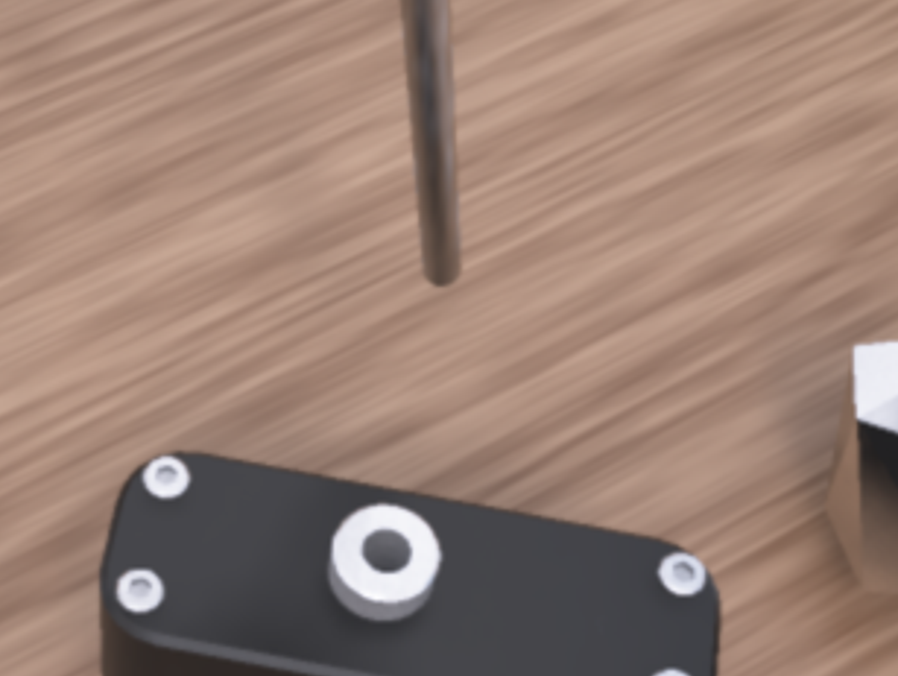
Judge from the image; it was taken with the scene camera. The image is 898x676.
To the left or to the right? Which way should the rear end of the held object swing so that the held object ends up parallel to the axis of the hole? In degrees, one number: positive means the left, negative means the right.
-8
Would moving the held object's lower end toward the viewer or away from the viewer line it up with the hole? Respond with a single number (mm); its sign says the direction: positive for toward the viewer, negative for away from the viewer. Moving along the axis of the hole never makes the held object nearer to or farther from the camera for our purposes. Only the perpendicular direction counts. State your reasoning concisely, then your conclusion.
Tip at [442, 269], hole at [386, 550]
Gap along the axis ≈ 3.5 mm
Pushed straight in, it lands at [437, 285]
Its miss has a component of 269.5 px away from the viewer
Scale that way ≈ 7.04 px/mm
Offset = 269.5 / 7.04 = 38.3 mm
=> 38.3
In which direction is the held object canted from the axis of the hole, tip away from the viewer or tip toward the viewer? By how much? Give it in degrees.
Away, 12°
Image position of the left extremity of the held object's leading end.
[423, 265]
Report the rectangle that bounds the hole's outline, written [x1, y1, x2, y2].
[361, 528, 412, 574]
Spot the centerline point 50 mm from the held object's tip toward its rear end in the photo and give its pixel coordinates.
[428, 46]
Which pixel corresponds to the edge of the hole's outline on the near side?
[381, 573]
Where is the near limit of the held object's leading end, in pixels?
[438, 286]
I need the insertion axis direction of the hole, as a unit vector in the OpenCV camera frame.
[-0.05, 0.47, 0.88]
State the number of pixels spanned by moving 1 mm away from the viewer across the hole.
7.6
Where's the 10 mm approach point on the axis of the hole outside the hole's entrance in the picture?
[397, 510]
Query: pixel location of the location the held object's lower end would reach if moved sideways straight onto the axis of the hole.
[390, 537]
